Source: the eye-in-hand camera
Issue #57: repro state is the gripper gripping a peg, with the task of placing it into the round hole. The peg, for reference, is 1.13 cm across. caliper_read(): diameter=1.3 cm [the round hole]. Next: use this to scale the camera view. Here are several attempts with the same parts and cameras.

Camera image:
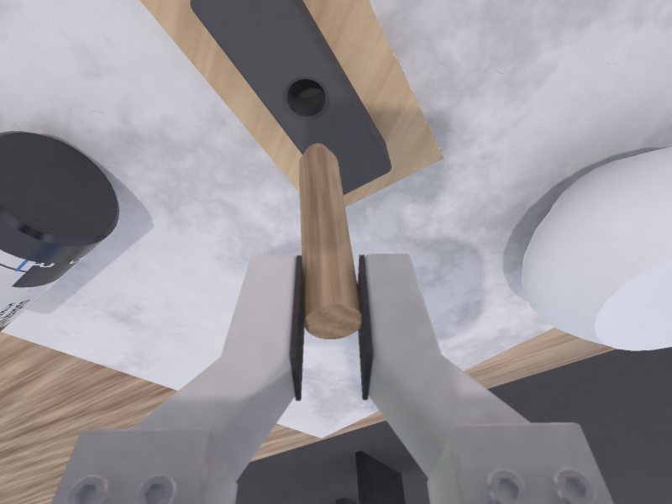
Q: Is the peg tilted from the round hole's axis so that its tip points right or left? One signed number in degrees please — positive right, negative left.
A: -2
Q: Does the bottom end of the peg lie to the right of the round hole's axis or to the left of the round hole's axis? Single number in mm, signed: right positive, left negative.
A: +3
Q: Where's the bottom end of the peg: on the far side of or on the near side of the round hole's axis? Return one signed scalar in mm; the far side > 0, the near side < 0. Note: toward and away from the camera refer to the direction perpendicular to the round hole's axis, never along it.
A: +4
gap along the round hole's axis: 27 mm

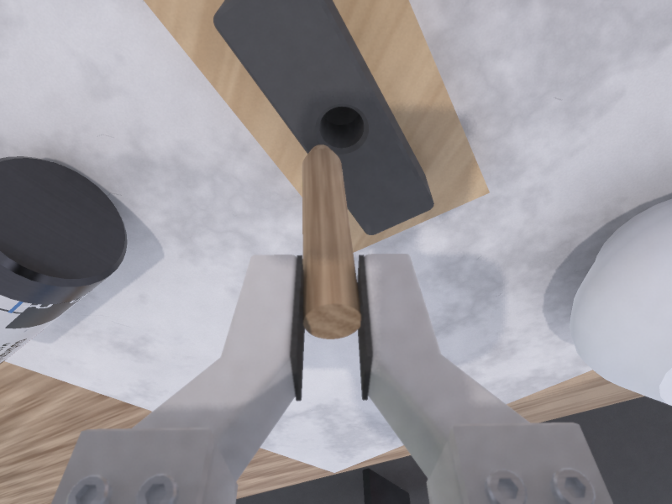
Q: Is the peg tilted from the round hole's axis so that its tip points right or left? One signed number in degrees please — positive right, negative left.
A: -3
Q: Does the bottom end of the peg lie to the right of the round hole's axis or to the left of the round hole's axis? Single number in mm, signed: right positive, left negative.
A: -6
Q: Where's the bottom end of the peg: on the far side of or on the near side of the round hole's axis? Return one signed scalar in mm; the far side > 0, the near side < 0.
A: +7
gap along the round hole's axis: 2 mm

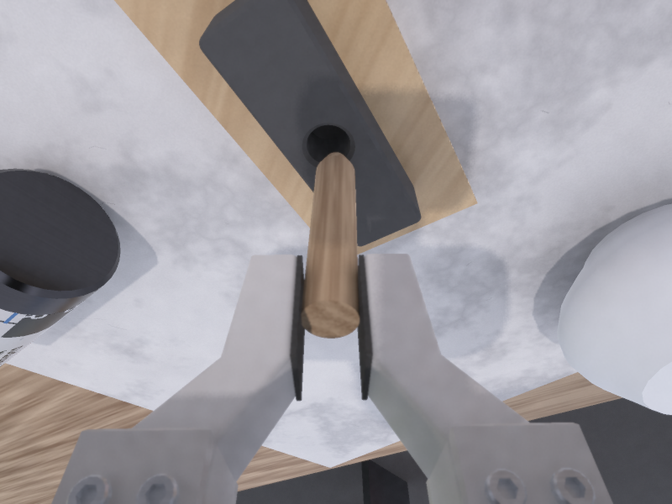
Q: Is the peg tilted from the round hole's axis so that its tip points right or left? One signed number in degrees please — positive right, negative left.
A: +2
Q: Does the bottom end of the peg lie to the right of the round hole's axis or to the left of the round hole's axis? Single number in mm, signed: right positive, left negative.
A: +2
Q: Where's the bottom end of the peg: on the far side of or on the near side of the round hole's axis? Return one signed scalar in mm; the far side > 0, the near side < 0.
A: +5
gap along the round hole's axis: 0 mm

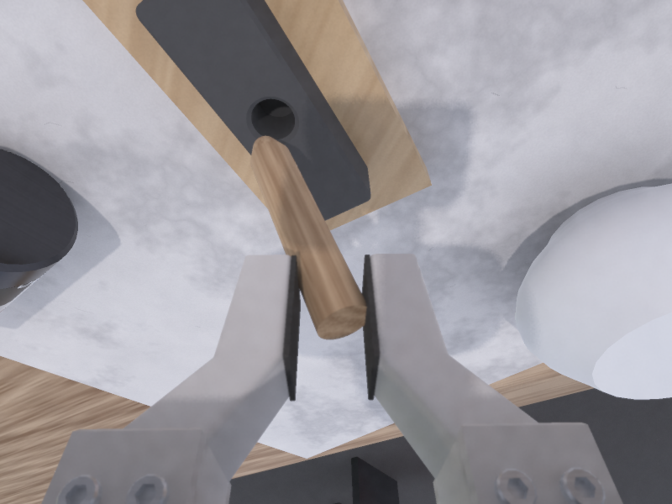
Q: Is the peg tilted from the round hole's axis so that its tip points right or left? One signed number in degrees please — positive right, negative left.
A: -21
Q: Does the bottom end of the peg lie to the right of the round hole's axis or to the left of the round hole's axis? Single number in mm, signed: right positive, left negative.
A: -1
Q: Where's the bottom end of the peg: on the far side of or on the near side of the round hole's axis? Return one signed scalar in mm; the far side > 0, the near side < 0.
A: +2
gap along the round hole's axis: 10 mm

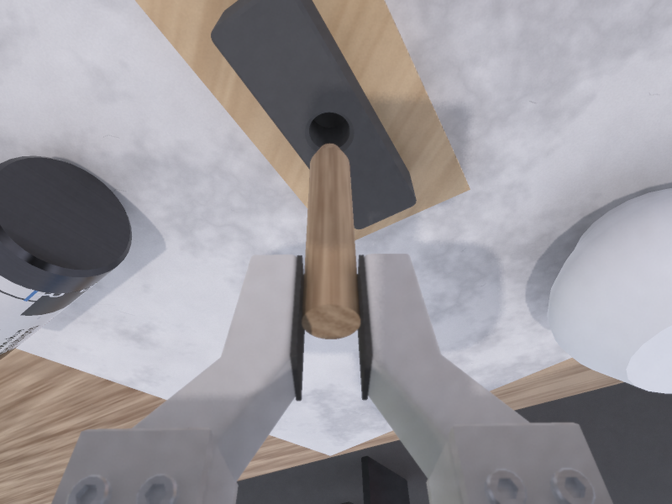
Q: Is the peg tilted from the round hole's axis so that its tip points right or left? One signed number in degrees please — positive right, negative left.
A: 0
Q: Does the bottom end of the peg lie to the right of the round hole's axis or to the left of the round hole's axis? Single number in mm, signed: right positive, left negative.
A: 0
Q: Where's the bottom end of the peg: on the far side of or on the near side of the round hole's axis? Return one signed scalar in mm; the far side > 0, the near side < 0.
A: 0
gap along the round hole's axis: 12 mm

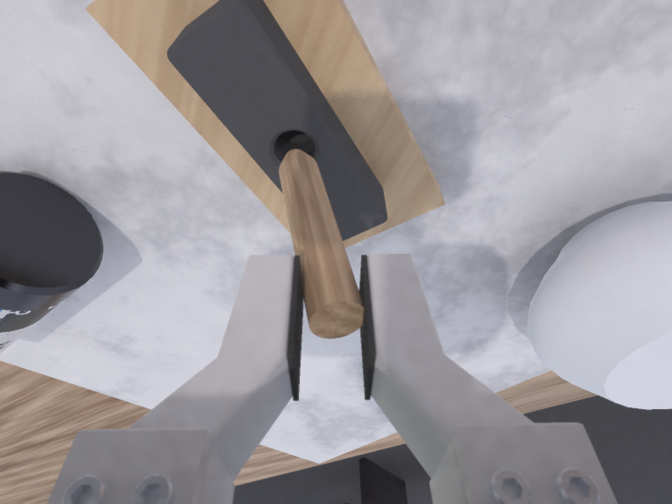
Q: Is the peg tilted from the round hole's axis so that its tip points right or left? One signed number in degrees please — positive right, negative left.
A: -10
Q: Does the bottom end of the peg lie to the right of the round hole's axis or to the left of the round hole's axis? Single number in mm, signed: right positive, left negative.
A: 0
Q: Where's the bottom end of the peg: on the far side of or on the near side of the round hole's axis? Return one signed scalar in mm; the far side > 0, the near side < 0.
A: -2
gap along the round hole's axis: 6 mm

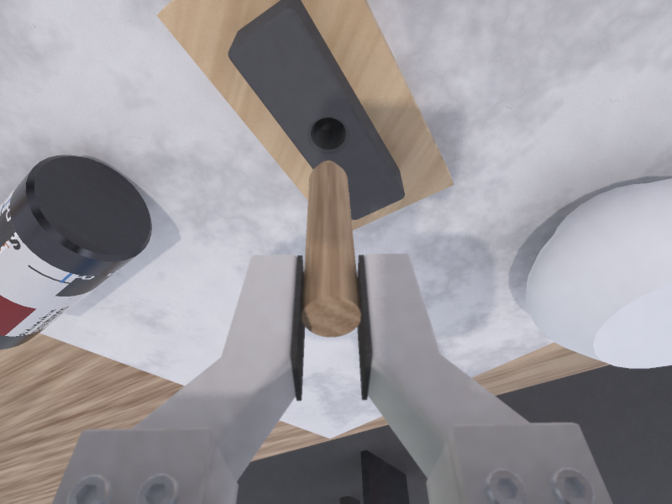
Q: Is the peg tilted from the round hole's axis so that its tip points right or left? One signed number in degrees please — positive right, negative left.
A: -1
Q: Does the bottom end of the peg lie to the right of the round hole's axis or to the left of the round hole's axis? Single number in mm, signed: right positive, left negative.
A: 0
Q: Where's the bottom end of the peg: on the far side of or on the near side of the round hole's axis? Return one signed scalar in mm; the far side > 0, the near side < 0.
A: -5
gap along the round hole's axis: 30 mm
